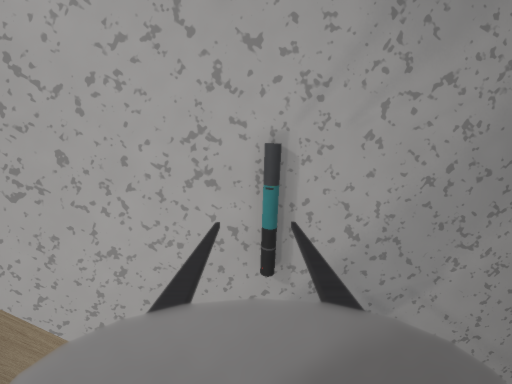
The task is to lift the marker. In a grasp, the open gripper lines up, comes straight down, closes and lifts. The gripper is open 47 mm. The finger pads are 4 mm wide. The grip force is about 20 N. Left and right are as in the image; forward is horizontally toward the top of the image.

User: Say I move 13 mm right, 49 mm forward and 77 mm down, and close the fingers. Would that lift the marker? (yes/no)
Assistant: yes

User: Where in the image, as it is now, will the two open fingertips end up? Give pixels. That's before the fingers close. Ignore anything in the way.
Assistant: (244, 146) and (293, 145)

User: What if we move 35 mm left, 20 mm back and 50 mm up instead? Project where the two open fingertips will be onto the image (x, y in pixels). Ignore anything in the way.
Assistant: (125, 309) and (229, 308)

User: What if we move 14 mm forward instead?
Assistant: (219, 204) and (291, 203)

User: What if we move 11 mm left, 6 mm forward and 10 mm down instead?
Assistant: (206, 211) and (273, 210)

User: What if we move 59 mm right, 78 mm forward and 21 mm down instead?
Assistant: (307, 104) and (377, 103)

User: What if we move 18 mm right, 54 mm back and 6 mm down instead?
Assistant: (247, 288) and (310, 288)

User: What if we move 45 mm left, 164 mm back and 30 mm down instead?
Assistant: (186, 368) and (233, 367)

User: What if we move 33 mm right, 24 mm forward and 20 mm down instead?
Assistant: (268, 182) and (333, 182)

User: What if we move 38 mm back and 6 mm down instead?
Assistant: (223, 269) and (287, 269)
